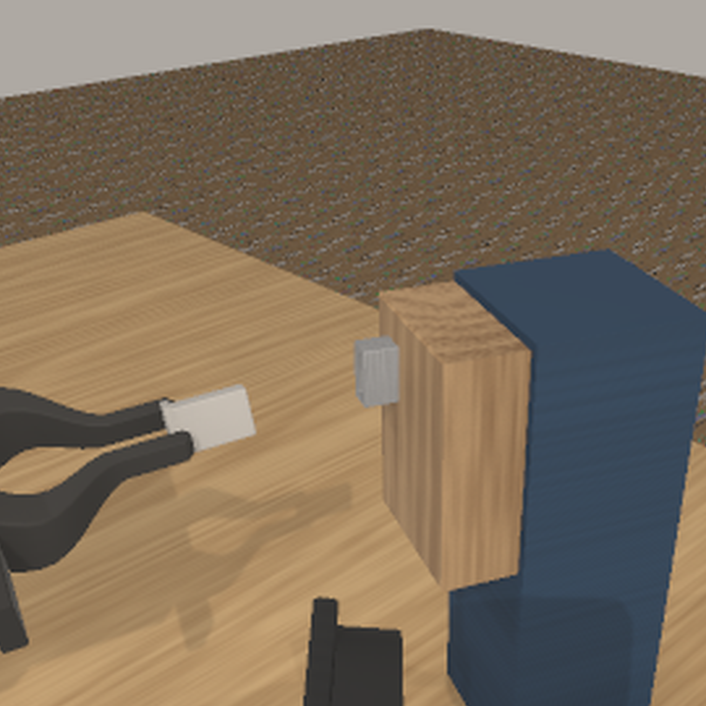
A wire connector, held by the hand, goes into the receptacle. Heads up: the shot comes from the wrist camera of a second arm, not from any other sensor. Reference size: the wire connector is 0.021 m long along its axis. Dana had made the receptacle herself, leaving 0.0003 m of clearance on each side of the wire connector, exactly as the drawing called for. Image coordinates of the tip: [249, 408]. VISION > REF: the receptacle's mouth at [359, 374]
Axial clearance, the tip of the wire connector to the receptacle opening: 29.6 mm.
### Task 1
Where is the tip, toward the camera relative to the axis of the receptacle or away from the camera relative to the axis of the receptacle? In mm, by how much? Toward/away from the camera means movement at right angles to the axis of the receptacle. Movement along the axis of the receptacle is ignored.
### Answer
Can't tell exactly from this view: probably between 5 mm toward and 7 mm away. A closer look or another angle would help.

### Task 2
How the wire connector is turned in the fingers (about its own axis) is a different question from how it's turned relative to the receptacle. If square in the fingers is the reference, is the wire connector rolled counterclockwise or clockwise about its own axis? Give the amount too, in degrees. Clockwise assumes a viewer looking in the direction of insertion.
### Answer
counterclockwise, 24.6°

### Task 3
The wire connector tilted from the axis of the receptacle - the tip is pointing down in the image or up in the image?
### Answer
up

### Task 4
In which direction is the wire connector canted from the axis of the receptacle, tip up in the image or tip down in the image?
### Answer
up

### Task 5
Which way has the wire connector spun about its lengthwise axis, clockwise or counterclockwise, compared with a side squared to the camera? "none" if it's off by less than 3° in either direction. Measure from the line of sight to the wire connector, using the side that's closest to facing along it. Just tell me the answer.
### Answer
clockwise
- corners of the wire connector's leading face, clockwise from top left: [240, 383], [246, 388], [257, 434], [251, 429]
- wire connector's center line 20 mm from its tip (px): [173, 430]
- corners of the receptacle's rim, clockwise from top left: [355, 346], [362, 355], [363, 402], [357, 392]
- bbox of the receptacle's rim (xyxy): [355, 346, 363, 402]
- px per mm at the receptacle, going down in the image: 3.8
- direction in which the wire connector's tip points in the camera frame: [0.90, -0.30, 0.33]
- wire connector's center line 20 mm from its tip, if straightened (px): [171, 422]
